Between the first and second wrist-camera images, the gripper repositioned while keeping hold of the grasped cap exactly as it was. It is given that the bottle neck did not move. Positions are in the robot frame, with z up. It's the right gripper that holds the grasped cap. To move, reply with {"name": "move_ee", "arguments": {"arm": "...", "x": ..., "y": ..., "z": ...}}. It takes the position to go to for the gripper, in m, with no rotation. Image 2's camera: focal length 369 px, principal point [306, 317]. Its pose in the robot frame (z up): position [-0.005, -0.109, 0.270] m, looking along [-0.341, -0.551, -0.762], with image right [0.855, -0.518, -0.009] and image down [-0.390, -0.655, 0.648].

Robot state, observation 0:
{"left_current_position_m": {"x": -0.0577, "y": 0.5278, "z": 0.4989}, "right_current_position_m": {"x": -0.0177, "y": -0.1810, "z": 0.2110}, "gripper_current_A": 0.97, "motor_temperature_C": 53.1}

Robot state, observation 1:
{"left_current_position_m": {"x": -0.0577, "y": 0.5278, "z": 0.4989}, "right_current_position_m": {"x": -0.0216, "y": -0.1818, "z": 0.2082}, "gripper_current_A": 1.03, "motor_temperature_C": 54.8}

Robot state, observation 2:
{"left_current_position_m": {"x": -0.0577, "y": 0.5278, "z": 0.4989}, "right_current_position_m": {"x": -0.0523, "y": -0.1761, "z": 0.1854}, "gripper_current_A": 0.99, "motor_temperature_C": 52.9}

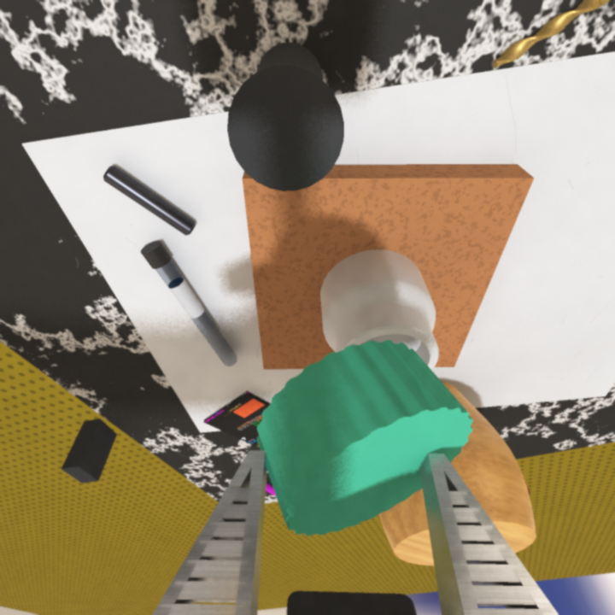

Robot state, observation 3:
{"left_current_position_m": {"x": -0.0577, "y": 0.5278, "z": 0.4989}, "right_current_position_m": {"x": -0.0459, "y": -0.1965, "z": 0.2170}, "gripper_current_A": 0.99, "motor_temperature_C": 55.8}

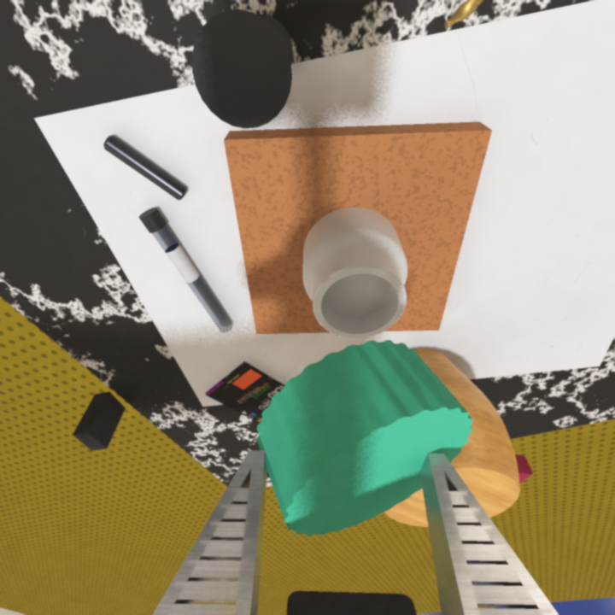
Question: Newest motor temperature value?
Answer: 55.8 C
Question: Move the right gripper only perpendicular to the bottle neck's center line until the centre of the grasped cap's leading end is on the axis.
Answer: {"name": "move_ee", "arguments": {"arm": "right", "x": -0.0465, "y": -0.2286, "z": 0.2170}}
